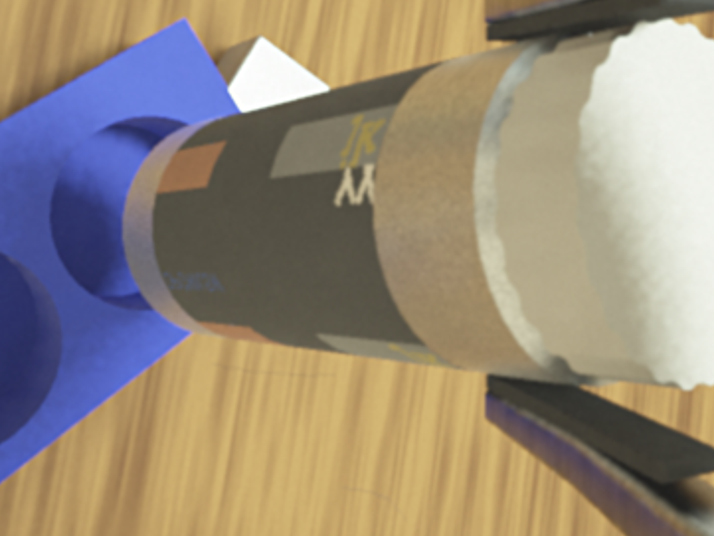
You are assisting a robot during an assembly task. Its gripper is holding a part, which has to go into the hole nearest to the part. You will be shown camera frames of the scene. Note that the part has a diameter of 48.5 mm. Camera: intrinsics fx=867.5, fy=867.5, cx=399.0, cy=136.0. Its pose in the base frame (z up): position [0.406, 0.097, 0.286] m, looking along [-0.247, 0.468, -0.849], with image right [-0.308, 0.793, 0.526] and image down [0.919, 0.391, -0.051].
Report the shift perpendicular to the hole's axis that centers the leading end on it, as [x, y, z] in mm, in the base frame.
[-1.9, -0.5, 0.0]
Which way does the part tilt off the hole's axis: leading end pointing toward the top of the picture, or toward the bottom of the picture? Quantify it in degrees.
Down, 4°
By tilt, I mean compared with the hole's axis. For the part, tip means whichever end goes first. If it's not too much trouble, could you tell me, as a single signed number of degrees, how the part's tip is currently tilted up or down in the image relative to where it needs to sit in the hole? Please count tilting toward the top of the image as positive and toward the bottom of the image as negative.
-4°
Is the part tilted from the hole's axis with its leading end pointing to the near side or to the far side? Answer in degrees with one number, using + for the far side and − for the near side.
-9
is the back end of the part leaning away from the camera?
yes
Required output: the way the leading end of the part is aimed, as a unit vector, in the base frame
[0.11, -0.12, -0.99]
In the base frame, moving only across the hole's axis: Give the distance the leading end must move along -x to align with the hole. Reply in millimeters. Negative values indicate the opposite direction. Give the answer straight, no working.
+1.9
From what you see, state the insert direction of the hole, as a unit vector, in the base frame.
[0.00, 0.00, -1.00]
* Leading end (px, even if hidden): [221, 226]
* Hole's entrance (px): [152, 212]
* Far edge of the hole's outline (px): [243, 220]
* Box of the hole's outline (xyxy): [50, 116, 243, 310]
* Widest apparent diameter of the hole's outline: 197 px
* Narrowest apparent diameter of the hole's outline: 191 px
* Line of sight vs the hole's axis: 16°
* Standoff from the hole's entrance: 55.9 mm
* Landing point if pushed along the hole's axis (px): [151, 219]
